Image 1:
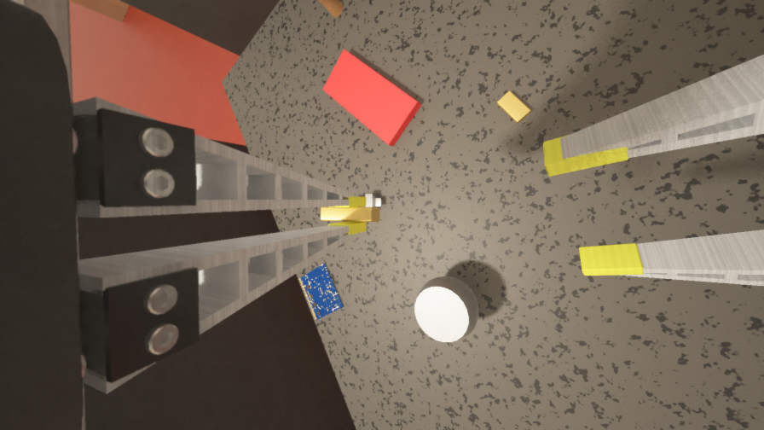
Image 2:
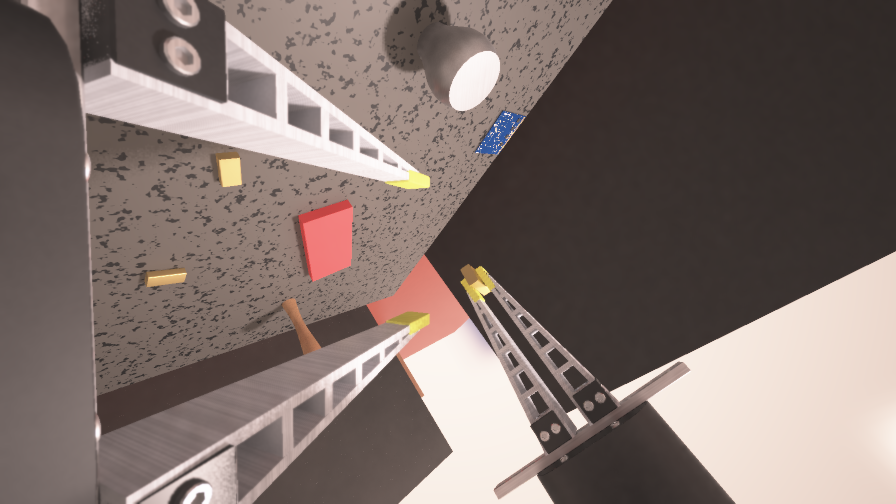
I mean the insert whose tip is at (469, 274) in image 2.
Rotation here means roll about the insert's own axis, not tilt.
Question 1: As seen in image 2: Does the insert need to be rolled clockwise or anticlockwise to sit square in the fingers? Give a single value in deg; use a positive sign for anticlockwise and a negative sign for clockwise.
5
